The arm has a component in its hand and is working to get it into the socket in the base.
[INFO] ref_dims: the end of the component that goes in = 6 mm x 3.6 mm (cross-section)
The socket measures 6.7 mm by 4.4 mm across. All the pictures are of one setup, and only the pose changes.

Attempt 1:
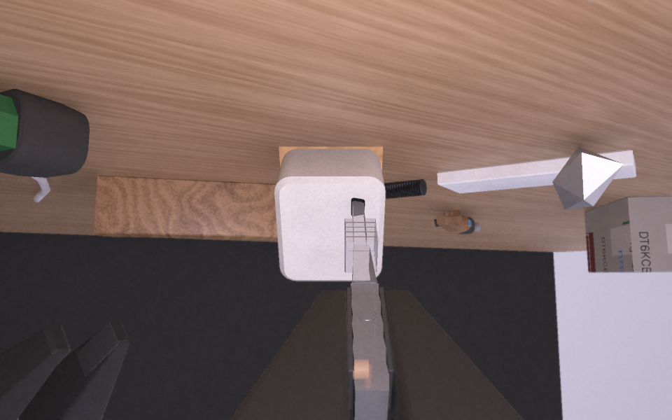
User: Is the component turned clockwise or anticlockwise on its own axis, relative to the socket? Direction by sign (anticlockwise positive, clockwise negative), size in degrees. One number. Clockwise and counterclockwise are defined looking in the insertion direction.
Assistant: 0
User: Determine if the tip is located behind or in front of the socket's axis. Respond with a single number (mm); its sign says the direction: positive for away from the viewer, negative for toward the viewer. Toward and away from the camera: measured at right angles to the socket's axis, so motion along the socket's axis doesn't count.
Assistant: 0
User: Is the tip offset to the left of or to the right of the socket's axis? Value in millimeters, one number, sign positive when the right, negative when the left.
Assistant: 0
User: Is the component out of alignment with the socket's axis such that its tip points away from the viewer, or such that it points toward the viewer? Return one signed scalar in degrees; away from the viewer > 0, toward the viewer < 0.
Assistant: 0
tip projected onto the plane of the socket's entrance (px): [357, 207]

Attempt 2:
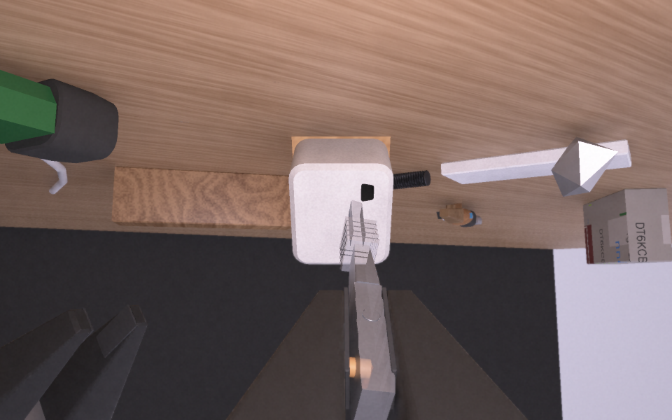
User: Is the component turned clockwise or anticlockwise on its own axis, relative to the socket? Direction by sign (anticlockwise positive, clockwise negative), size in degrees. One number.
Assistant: -9
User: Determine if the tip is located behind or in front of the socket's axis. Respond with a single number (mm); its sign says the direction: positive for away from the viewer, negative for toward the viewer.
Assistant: -1
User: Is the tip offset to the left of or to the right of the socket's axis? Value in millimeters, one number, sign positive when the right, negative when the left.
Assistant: -4
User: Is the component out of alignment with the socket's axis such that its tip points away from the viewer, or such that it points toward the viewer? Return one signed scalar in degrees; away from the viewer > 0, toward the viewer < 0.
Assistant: 0
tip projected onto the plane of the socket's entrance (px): [354, 191]

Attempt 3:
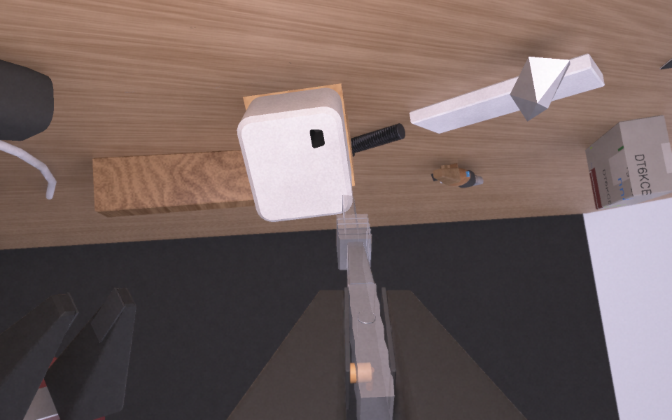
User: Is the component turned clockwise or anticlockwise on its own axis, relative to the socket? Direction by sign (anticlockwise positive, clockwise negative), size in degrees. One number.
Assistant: -8
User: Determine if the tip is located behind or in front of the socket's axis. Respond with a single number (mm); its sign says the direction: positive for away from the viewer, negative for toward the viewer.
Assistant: 14
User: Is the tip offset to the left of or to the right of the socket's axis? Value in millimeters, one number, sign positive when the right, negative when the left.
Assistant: 11
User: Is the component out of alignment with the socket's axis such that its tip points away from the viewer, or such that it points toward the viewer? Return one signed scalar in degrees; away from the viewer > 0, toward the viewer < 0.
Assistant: -3
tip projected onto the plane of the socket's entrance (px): [347, 177]

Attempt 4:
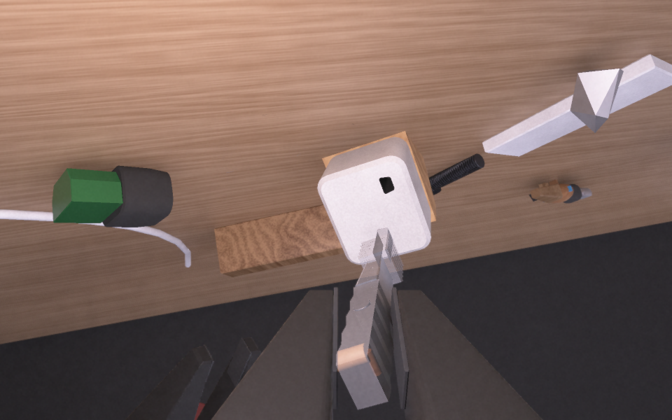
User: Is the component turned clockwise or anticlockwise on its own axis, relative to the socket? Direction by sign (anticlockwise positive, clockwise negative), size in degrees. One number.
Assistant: 3
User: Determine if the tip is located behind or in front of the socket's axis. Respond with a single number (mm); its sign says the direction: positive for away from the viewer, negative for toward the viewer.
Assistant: 6
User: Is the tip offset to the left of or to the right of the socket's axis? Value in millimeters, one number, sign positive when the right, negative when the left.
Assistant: 3
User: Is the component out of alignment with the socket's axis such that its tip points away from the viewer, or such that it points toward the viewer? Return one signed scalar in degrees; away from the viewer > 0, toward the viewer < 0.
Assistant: 8
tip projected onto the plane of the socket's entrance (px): [391, 200]

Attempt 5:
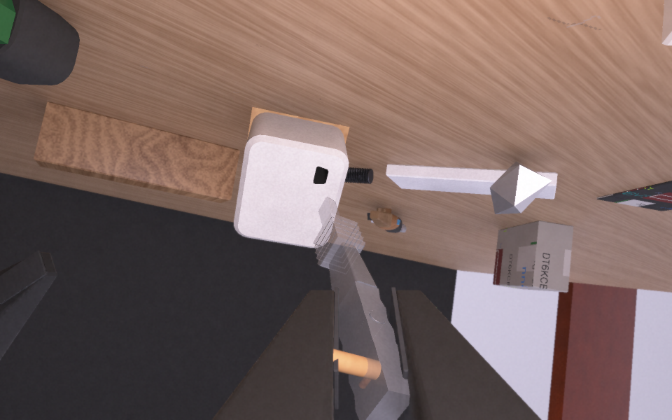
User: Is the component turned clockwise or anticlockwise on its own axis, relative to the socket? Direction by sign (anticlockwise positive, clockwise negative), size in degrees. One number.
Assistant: -15
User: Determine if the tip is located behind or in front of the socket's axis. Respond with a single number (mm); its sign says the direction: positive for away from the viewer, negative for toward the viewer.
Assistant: 2
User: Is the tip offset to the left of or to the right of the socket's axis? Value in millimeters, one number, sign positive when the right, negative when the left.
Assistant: 1
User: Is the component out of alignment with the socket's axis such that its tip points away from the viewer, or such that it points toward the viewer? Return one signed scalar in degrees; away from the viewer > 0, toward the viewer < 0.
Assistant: -2
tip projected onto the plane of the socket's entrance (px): [325, 182]

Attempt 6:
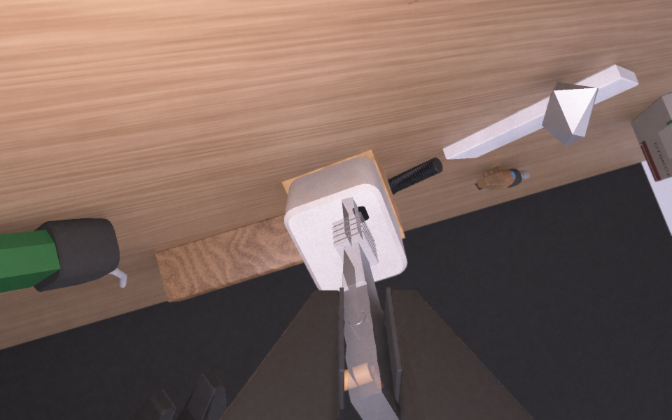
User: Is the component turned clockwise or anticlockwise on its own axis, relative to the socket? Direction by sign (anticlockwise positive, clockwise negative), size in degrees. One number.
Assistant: 3
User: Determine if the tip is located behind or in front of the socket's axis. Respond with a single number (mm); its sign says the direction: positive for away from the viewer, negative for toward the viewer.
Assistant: -10
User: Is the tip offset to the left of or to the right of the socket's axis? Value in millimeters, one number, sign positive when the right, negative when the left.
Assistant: -3
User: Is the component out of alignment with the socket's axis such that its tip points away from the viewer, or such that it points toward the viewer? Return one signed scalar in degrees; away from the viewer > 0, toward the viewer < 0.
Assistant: -1
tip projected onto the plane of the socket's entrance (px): [349, 190]

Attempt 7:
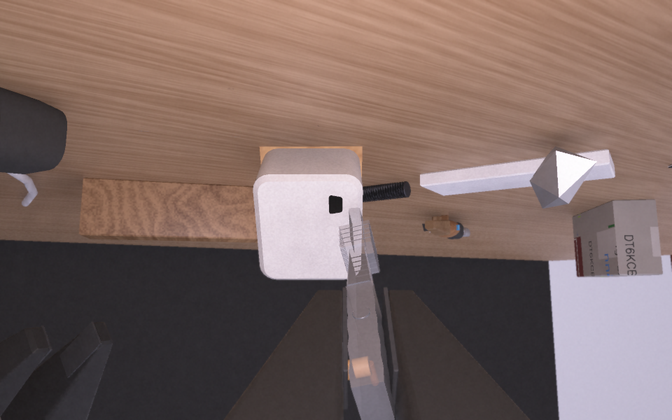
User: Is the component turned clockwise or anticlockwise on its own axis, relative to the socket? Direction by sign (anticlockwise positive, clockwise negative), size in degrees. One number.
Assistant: 14
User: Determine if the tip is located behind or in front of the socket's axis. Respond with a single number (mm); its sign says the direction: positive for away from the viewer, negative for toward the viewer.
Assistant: 2
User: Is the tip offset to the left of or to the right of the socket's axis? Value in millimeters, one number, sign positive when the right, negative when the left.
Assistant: 6
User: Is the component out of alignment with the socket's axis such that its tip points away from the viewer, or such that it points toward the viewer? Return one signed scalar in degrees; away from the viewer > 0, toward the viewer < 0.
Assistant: 1
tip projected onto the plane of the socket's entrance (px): [355, 210]

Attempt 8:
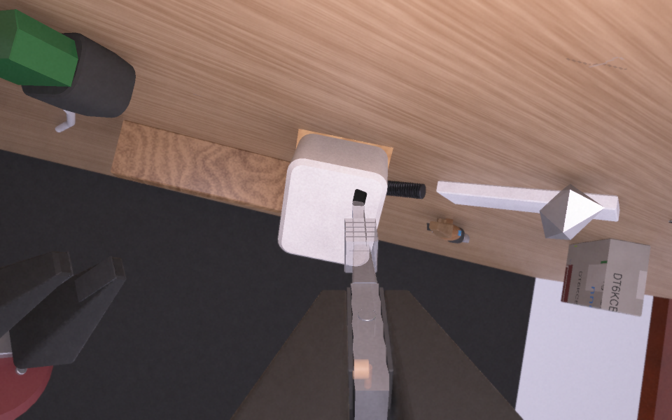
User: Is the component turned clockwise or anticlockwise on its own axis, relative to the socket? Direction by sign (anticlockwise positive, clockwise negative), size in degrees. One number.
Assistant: 10
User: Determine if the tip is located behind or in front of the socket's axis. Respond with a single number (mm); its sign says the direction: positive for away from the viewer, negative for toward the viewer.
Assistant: -4
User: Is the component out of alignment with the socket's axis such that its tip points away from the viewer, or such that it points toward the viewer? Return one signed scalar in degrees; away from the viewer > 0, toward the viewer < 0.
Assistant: 2
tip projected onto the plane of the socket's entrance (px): [360, 186]
